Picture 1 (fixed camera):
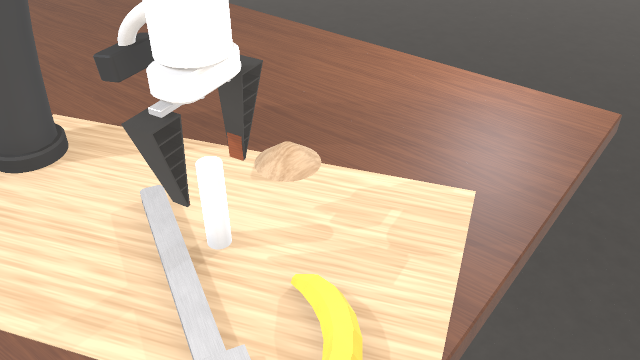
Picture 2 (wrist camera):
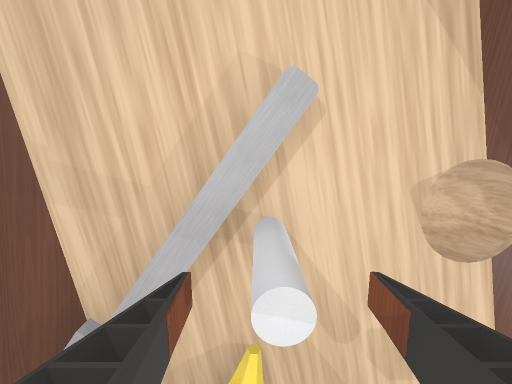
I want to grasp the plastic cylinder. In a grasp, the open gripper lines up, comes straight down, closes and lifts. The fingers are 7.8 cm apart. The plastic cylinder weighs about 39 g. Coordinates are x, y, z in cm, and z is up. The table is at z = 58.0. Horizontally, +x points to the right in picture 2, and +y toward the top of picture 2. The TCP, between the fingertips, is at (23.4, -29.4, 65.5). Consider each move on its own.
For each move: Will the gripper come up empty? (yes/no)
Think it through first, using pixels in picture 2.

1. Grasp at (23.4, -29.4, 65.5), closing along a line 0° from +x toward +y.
Open fingertips: (191, 289) and (368, 288)
Their height above the table: 7.5 cm
Way in: clear.
The fingers overlap it by 1.8 cm from their tips.
Width at the pads: 2.3 cm
Once gripped, the pads press on it head-on.
Weight: about 39 g
Center of mass: (274, 260), 0.0 cm horizontally from the middle of where it's gripped
The pads can hold that.
Answer: no

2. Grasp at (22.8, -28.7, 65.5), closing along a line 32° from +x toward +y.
Open fingertips: (192, 316) and (342, 228)
Their height above the table: 7.5 cm
Way in: clear.
The fingers overlap it by 1.9 cm from their tips.
Width at the pads: 2.3 cm
Once gripped, the pads press on it about 5° from head-on.
Weight: about 39 g
Center of mass: (274, 260), 0.8 cm horizontally from the middle of where it's gripped
The pads can hold that.
Answer: no

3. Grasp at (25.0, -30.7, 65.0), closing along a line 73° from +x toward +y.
Open fingertips: (285, 376) and (339, 232)
Their height above the table: 7.0 cm
Way in: clear.
The fingers overlap it by 2.3 cm from their tips.
They only catch its edge, so the first finger pushes it aside.
Answer: yes
